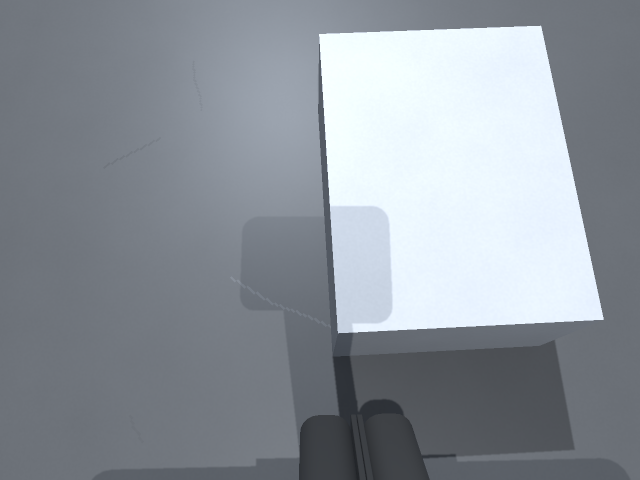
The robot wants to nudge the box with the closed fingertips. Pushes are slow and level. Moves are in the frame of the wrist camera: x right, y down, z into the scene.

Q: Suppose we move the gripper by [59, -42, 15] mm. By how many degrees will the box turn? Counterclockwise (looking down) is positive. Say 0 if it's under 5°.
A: 27
